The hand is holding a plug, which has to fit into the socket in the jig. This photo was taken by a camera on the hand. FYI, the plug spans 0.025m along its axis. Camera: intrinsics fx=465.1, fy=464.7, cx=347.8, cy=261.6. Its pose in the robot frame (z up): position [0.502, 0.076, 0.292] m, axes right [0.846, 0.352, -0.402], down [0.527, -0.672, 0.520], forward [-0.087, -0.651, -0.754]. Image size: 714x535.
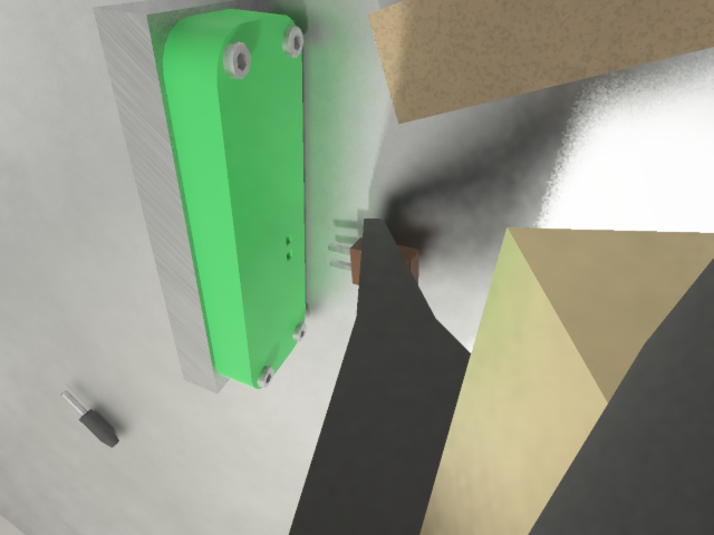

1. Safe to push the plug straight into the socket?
Not yet. Swing the plug's rear end 3° down in the image and 8° farther from the camera, pivoting on its leading end. Move the plug 1 mm down in the image and 4 mm closer to the camera. Then guide it straight in.

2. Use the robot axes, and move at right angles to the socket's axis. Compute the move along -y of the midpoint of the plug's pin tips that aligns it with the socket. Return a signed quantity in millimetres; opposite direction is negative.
-1

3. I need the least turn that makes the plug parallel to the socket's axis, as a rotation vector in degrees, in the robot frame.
[-2, 5, -7]

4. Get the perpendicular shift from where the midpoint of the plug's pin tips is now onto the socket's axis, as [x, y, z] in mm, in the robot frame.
[-0.4, 1.0, 3.7]
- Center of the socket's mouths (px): [289, 248]
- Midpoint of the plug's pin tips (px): [330, 254]
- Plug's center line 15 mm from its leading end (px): [379, 266]
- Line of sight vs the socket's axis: 65°
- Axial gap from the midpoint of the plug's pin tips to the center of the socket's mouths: 11 mm
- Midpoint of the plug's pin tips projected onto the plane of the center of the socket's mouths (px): [295, 244]
